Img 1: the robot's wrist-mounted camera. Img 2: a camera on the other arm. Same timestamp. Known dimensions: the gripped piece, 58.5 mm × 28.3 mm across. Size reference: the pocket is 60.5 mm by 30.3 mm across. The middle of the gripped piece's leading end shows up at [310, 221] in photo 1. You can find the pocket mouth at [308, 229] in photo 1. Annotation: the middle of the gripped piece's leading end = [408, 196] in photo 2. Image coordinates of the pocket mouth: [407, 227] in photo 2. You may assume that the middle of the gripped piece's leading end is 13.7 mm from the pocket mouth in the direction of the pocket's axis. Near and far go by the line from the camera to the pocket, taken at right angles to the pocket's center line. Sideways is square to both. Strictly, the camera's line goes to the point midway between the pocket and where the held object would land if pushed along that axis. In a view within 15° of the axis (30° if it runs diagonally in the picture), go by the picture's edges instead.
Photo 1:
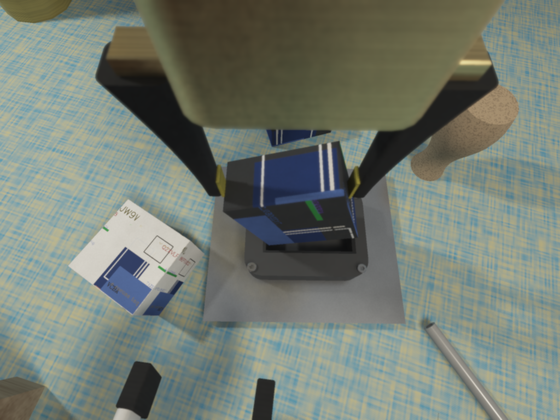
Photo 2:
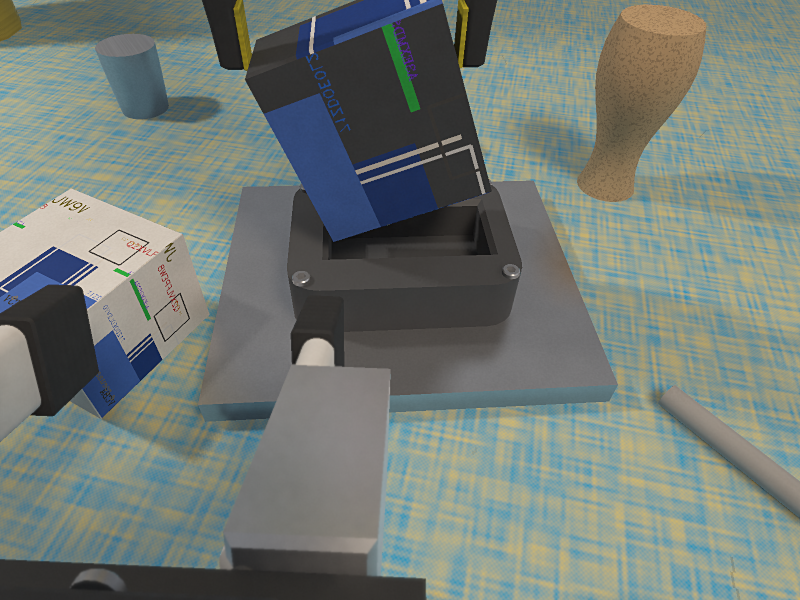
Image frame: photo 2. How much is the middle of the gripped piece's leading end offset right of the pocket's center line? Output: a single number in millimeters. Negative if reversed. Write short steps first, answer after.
Lower end at [408, 196], pocket at [407, 227]
Gap along the axis ≈ 13.7 mm
Pushed straight in, it lands at [406, 225]
Its miss has a component of 0.6 px left
Scale that way ≈ 2.59 px/mm
Offset = 0.6 / 2.59 = 0.2 mm
Answer: -0.2
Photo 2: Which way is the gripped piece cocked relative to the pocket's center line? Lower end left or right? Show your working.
Lower end at [408, 196]
50 mm back along its center line: [358, 69]
If it were straight, that would be at [413, 61]
The difference has a component of 55.8 px left
At about 3.26 px/mm, that's 55.8 / 3.26 = 17.1 mm
Its back end leans asin(17.1 / 50) = 20° that way, so its lower end points right
Answer: right
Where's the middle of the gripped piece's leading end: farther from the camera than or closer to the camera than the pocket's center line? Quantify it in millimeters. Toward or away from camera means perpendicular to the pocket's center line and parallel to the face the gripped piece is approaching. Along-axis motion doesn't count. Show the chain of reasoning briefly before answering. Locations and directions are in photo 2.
Photo 2: lower end at [408, 196], pocket at [407, 227]
Photo 1: lower end at [310, 221], pocket at [308, 229]
Let g be the gap along the axis, d the offset away from photo 2's camera, and s the offset to the right in photo 2
s ≈ -0.2 mm
In photo 2 it looks 11.4 mm out along the axis: 0.78 g + 0.63 d = 11.4
In photo 1 it looks 5.3 mm out along the axis: 0.31 g + 0.92 d + 0.24 s = 5.3
Solving: g = 13.6 mm, d = 1.2 mm
Answer: 1.2 mm farther
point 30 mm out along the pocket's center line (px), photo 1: [314, 215]
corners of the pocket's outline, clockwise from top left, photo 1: [266, 208], [349, 209], [353, 250], [265, 249]
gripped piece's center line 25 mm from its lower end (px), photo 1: [301, 207]
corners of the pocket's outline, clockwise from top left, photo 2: [328, 205], [477, 201], [491, 251], [327, 256]
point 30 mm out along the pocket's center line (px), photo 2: [410, 159]
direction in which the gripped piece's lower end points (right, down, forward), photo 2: [0.32, 0.66, 0.68]
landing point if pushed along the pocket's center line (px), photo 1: [308, 227]
